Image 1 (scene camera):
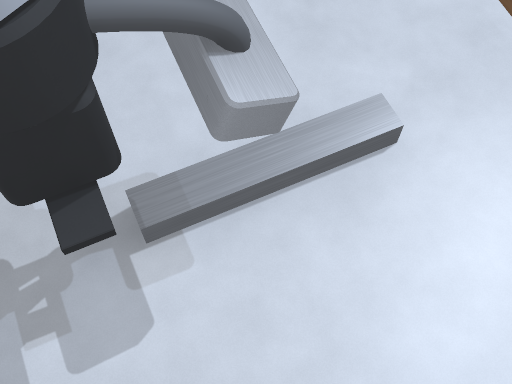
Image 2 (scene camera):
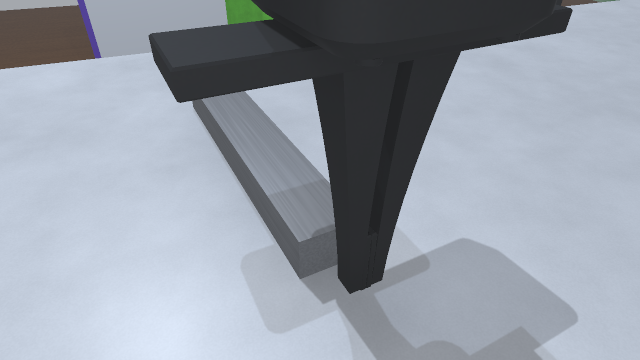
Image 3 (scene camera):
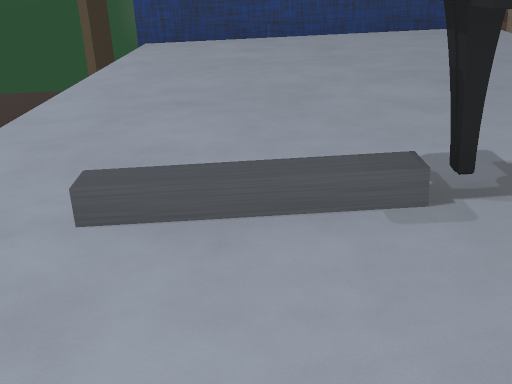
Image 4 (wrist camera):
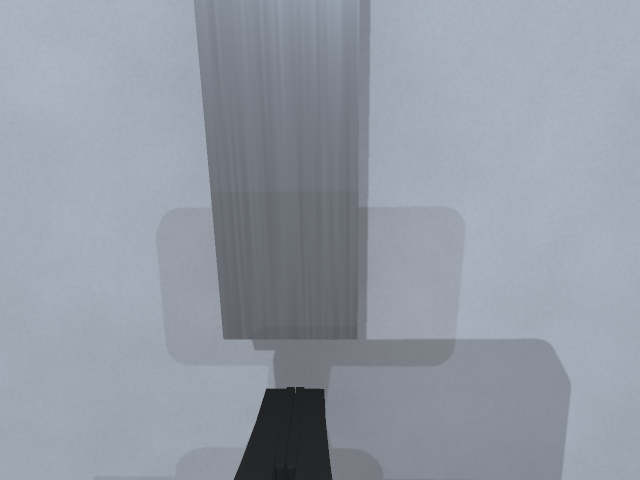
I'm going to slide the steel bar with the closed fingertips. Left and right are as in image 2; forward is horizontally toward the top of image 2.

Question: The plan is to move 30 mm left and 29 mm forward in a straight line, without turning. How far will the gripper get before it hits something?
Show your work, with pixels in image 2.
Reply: Path of the gripper's tip: [359, 281] to [279, 224]
Height above the table: 12 mm to 12 mm
After 18 mm, a finger hits the steel bar at [321, 246].
Answer: About 18 mm
